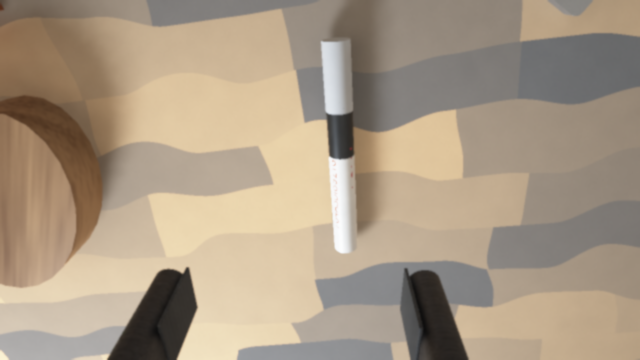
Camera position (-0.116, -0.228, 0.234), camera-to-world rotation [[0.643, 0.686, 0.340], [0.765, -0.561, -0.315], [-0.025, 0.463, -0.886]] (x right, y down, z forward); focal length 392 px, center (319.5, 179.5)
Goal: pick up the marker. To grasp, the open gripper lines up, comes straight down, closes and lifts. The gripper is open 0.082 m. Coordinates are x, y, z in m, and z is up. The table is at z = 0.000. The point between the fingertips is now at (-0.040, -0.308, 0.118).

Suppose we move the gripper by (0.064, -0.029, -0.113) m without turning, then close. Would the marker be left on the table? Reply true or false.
false

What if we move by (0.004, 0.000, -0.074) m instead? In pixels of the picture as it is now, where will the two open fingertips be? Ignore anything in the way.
(239, 198) and (384, 198)

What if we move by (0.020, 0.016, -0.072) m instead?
(278, 204) and (424, 204)

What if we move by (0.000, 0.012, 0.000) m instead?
(214, 272) and (428, 273)

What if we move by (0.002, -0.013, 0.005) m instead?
(172, 315) and (379, 317)

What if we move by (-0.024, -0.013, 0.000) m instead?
(124, 266) and (337, 267)

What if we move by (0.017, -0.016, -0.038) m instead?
(220, 269) and (381, 270)

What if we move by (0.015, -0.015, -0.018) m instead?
(208, 294) and (386, 295)
